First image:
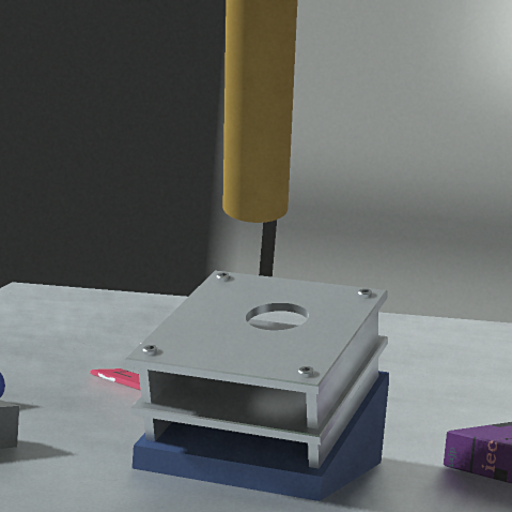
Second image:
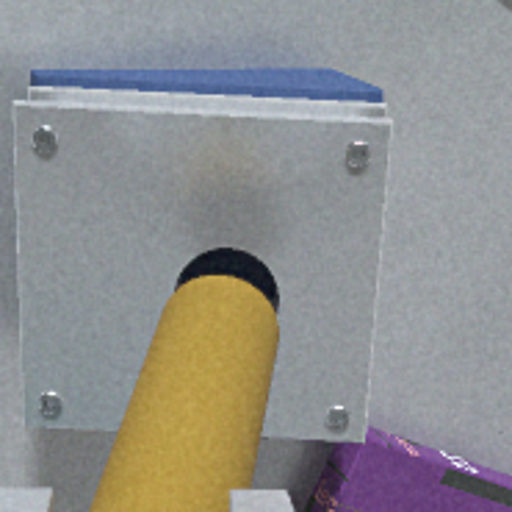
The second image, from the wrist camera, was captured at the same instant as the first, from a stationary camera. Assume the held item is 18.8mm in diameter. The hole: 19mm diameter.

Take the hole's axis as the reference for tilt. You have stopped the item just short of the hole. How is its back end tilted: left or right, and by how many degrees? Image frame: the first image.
Right, 4°
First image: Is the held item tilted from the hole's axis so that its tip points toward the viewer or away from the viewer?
Away
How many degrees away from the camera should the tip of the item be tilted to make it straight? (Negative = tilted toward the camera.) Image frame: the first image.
-6°
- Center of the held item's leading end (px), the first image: (255, 207)
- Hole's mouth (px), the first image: (277, 316)
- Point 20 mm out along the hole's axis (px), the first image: (274, 254)
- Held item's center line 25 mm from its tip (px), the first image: (258, 126)
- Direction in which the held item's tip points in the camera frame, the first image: [-0.03, 0.82, 0.57]
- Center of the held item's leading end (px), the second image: (219, 332)
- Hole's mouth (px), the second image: (226, 300)
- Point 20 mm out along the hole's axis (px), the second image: (221, 335)
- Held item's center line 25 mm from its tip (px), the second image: (198, 406)
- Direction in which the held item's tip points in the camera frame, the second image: [0.10, -0.54, 0.83]
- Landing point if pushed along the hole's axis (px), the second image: (227, 272)
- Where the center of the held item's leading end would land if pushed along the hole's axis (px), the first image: (261, 314)
